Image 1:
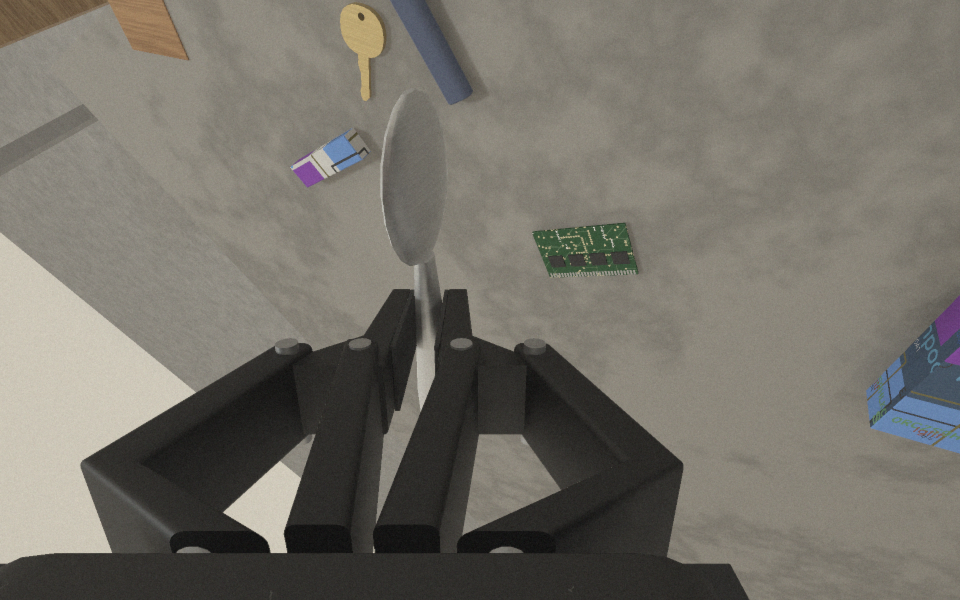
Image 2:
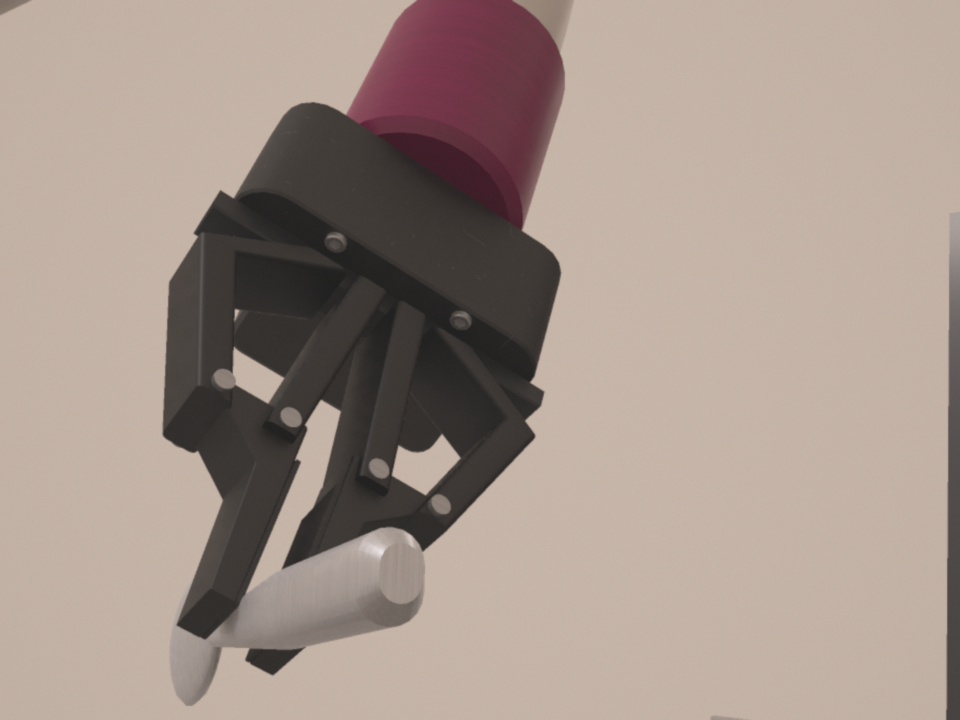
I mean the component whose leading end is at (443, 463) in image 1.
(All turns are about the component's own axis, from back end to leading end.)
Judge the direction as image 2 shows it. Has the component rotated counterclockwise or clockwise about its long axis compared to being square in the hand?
counterclockwise

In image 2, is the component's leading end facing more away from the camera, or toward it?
toward

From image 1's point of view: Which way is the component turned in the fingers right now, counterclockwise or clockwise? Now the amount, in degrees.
clockwise, 24°

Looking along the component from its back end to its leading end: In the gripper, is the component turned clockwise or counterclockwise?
clockwise
